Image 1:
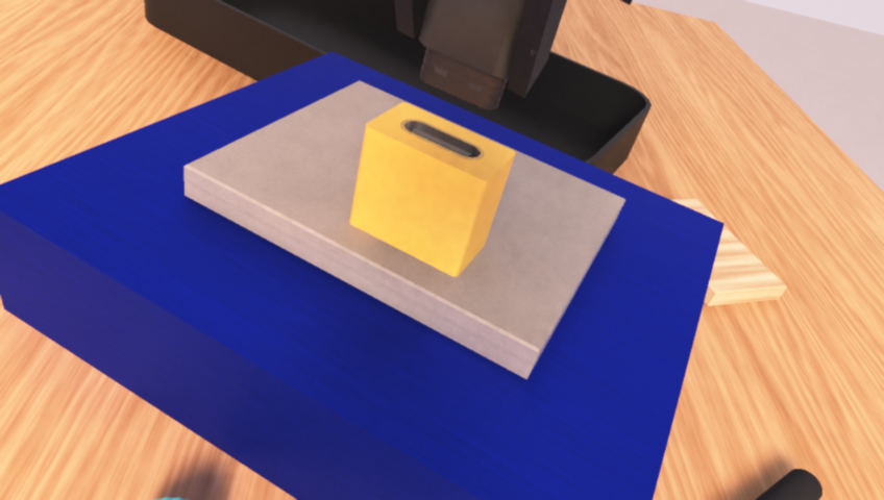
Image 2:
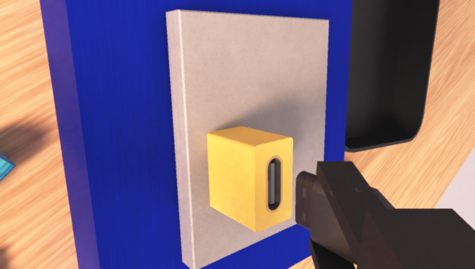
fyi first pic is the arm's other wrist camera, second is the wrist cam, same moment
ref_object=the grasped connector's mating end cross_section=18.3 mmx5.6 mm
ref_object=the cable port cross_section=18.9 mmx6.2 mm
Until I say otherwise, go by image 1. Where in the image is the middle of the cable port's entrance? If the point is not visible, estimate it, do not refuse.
[442, 138]
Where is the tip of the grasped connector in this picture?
[458, 91]
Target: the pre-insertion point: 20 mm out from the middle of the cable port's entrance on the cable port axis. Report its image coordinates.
[463, 54]
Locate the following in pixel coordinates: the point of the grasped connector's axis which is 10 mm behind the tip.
[471, 47]
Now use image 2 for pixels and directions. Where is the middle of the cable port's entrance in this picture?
[274, 184]
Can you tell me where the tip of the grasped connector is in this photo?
[300, 197]
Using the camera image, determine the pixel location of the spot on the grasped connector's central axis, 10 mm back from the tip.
[326, 209]
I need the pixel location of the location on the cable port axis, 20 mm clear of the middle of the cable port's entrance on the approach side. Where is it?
[321, 202]
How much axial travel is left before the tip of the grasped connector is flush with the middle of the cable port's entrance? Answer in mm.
11.9 mm
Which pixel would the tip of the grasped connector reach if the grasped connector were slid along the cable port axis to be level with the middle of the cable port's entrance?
[274, 187]
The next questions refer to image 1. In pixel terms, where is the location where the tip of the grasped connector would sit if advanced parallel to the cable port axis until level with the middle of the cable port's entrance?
[445, 140]
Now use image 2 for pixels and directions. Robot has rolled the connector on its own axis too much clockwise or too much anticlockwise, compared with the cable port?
anticlockwise
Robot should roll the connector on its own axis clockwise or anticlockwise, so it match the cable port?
clockwise
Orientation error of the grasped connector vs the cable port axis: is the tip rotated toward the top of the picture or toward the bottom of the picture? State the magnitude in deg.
2° up
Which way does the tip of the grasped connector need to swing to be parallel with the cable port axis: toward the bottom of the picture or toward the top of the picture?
down
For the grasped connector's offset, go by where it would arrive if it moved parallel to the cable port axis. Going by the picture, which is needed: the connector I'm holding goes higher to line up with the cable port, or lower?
higher
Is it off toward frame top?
No
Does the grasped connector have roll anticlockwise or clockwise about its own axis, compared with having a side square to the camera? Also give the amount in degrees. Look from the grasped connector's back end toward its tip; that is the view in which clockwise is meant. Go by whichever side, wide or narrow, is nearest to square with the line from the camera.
34° anticlockwise
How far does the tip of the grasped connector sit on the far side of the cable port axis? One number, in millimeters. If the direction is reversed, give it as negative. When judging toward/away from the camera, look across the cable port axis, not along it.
+0.4
